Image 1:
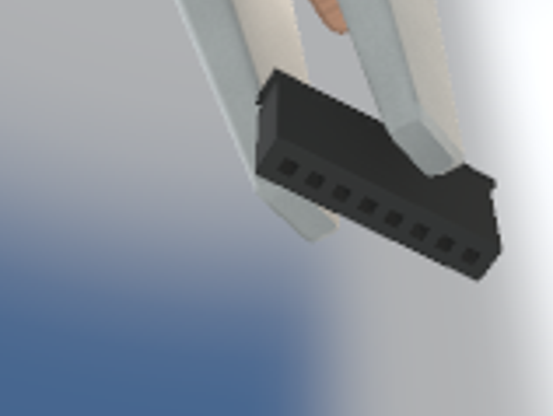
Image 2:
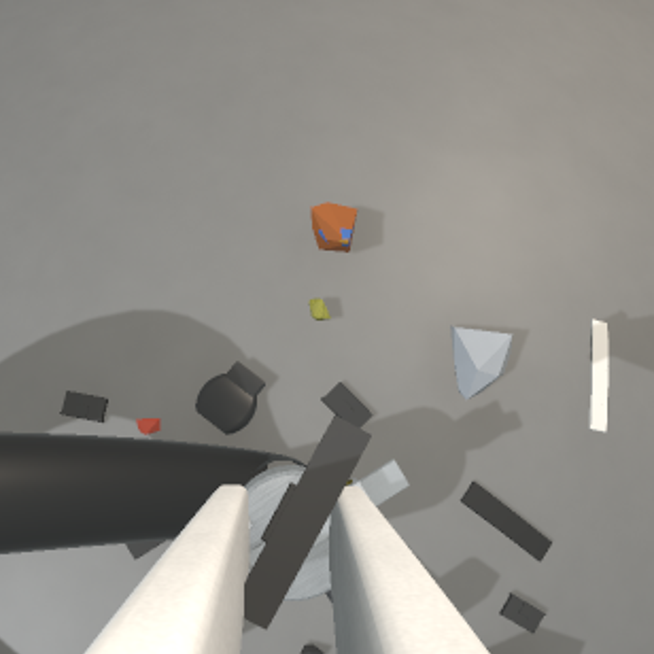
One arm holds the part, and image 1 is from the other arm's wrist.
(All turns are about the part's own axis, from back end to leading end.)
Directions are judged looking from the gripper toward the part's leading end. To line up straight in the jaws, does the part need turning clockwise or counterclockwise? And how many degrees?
counterclockwise, 28°
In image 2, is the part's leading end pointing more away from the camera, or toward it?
away
